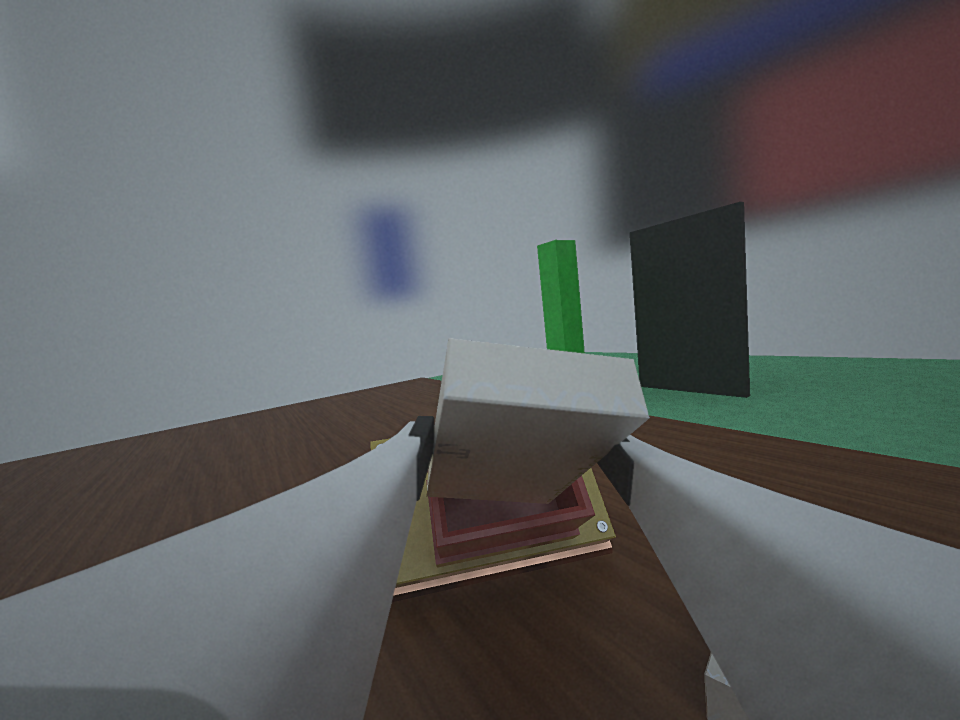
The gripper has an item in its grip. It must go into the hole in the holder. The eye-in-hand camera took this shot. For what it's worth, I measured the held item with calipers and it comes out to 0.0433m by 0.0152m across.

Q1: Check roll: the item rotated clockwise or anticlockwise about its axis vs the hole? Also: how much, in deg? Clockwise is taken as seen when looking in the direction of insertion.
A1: Clockwise, 12°

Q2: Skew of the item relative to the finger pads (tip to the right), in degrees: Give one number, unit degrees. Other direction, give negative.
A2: -8

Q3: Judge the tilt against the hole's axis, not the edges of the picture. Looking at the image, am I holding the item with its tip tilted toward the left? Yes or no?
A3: Yes

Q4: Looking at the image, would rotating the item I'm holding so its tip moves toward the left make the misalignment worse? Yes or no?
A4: Yes

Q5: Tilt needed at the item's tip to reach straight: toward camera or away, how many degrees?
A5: Away, 3°

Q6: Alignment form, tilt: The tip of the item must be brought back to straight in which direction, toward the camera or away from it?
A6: The tip must be brought back 3° away from the camera.

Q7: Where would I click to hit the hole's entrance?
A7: [508, 487]

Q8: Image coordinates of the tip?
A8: [488, 478]

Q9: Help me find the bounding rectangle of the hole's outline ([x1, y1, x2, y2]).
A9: [439, 449, 580, 530]

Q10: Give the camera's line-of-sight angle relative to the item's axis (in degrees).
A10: 21°

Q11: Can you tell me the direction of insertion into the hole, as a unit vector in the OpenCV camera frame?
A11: [-0.05, 0.56, 0.83]

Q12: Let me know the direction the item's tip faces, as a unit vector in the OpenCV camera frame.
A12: [-0.16, 0.57, 0.80]

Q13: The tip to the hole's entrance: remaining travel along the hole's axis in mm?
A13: 10 mm

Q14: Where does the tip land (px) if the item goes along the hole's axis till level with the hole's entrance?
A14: [486, 486]

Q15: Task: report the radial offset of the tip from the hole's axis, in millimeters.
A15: 8 mm

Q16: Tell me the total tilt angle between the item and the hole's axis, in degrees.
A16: 7°
